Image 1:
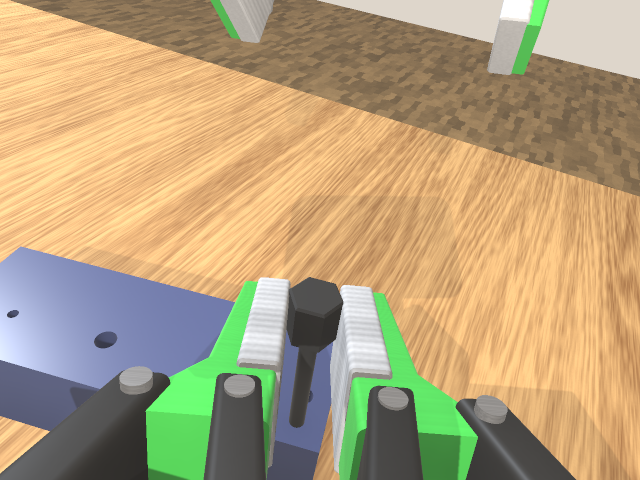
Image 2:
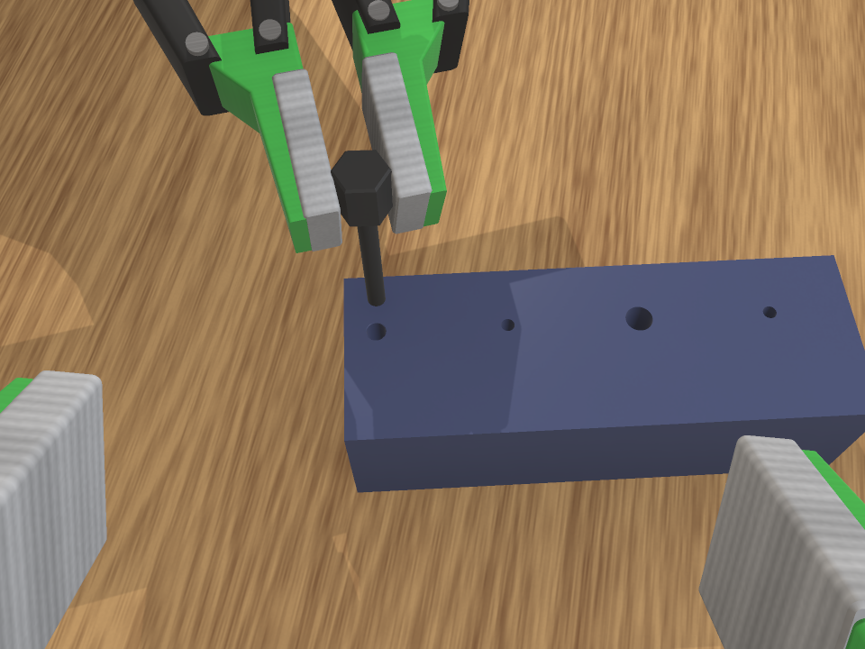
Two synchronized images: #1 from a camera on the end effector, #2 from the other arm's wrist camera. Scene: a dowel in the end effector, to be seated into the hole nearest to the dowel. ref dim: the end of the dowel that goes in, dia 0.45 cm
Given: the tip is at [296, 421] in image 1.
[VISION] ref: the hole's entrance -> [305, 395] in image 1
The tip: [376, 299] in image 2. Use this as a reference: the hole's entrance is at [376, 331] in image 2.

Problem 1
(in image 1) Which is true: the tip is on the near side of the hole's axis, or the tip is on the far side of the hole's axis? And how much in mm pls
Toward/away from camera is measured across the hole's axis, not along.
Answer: Near side, 8.8 mm
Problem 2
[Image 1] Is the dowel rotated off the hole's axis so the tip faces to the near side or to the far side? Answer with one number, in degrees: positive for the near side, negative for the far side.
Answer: 0
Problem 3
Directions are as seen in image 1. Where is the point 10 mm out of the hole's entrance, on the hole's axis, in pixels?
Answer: [308, 375]
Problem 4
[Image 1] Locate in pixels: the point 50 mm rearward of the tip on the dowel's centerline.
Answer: [316, 298]
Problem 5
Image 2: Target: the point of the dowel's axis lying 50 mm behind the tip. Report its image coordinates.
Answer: [360, 173]
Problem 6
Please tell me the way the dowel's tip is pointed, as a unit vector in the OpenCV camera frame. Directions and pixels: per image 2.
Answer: [0.01, 0.49, 0.87]
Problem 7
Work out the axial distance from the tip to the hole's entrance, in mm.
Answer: 0.2 mm
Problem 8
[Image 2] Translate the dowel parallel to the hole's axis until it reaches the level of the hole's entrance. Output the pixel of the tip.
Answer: [376, 300]
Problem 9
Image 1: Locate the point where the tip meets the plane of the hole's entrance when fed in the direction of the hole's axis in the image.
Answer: [296, 421]
